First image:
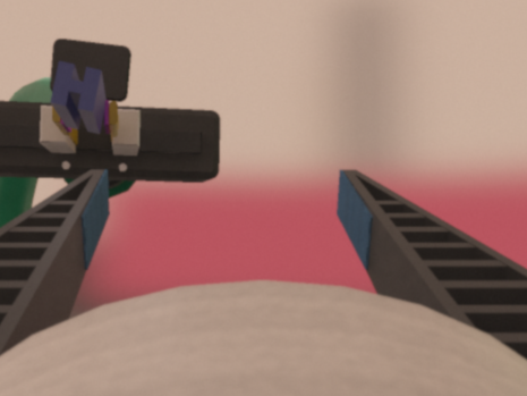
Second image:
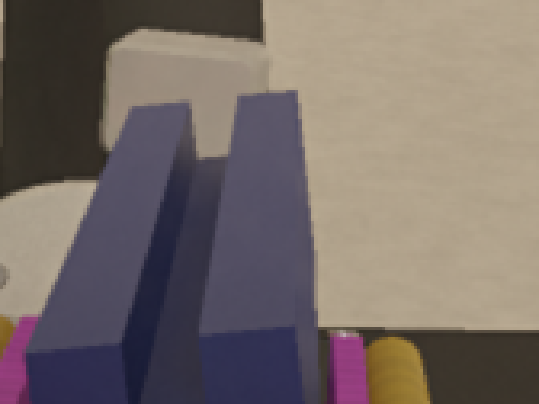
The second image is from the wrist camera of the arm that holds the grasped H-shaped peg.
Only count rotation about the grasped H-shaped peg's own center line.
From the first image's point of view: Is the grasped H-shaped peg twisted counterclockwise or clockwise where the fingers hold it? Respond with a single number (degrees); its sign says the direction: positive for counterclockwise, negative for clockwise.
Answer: -9.7
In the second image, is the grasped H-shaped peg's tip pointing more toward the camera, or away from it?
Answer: away
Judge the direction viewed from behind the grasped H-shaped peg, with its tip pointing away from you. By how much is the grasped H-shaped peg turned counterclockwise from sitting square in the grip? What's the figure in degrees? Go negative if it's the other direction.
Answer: 9.7
